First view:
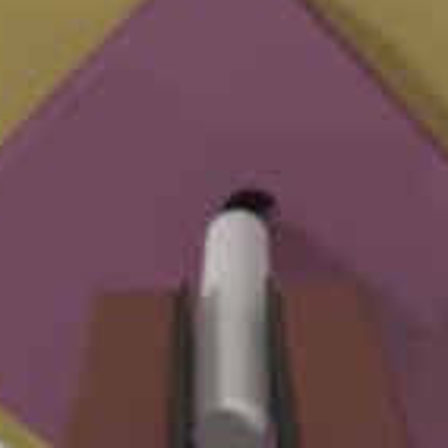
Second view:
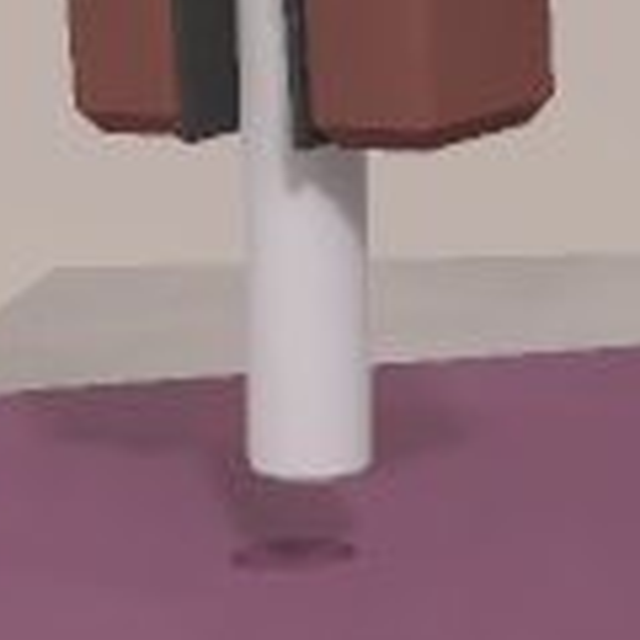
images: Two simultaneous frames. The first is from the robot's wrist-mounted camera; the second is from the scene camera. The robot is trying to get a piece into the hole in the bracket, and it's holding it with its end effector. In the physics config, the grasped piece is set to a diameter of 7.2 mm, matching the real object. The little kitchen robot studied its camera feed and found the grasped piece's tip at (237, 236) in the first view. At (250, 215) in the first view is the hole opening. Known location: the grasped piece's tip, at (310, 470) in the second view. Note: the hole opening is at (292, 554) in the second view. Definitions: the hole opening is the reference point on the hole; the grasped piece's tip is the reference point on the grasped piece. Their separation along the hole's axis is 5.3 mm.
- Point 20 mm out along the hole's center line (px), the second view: (270, 219)
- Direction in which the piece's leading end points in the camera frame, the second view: [0.05, 0.93, 0.38]
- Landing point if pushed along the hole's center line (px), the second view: (316, 557)
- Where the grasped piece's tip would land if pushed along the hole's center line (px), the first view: (236, 216)
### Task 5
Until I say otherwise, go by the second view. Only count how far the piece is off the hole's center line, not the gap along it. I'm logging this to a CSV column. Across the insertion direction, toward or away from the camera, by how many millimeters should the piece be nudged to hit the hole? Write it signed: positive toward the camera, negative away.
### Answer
-1
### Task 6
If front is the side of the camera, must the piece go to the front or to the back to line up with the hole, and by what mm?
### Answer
To the back, 1 mm.
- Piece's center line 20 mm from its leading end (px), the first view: (233, 326)
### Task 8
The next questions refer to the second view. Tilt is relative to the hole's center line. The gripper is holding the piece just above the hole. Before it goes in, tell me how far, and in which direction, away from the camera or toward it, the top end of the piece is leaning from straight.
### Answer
2 degrees, toward the camera
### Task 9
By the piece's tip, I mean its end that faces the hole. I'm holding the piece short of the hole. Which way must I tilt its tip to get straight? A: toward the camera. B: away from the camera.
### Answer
A
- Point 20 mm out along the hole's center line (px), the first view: (259, 298)
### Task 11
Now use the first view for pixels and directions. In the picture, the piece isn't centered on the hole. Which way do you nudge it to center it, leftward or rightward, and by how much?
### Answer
Rightward, 2 mm
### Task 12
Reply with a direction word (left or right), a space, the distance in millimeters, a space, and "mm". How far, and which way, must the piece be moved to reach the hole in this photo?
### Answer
right 2 mm
